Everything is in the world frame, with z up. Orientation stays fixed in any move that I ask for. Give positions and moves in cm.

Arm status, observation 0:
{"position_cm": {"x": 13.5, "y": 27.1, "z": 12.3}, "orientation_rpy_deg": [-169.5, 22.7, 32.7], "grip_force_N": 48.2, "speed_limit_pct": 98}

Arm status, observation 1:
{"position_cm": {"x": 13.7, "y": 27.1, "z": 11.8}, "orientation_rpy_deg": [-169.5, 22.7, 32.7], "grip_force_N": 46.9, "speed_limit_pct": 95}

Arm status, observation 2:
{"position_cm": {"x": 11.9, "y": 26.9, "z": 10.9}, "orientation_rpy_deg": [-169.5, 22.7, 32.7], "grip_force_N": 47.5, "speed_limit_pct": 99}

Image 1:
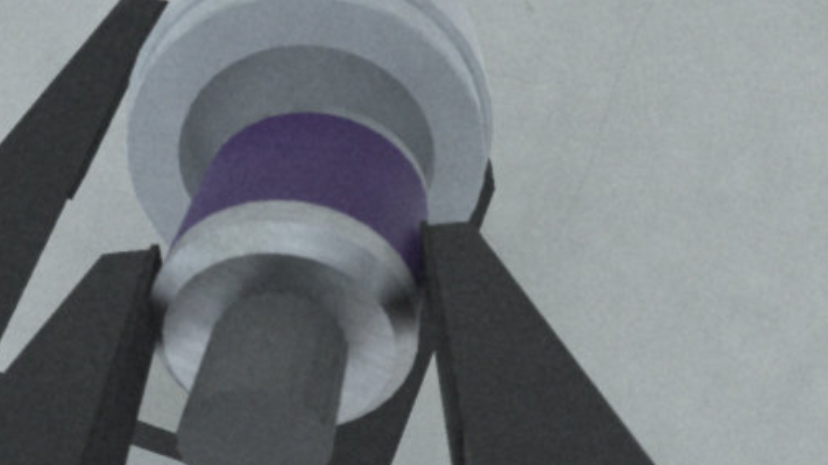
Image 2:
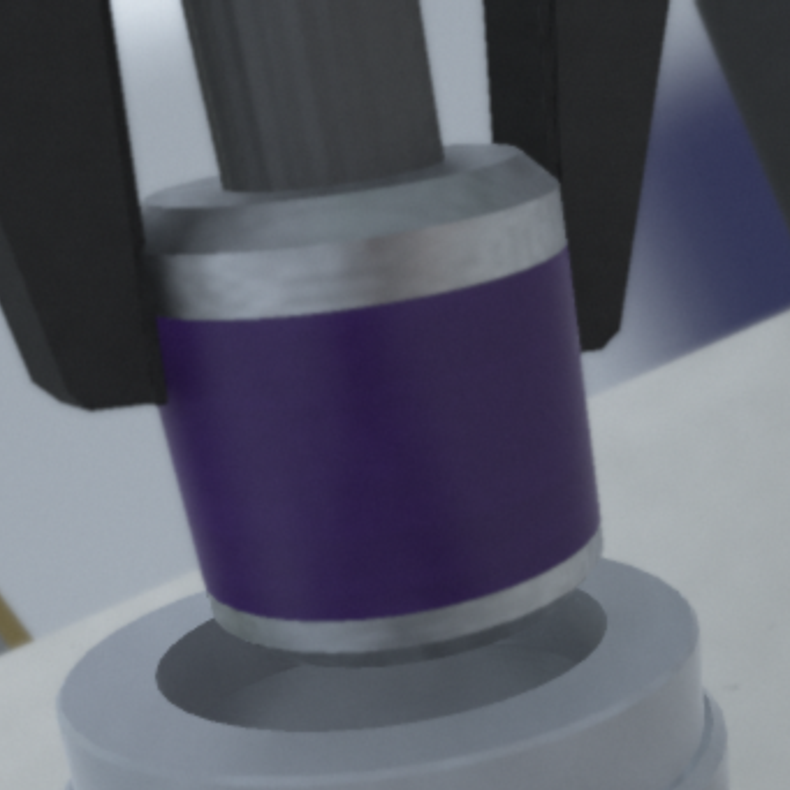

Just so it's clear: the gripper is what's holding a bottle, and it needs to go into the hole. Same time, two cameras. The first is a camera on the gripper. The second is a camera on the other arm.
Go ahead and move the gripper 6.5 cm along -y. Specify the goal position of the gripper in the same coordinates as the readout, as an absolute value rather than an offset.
{"x": 11.9, "y": 20.4, "z": 10.9}

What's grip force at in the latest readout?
47.5 N
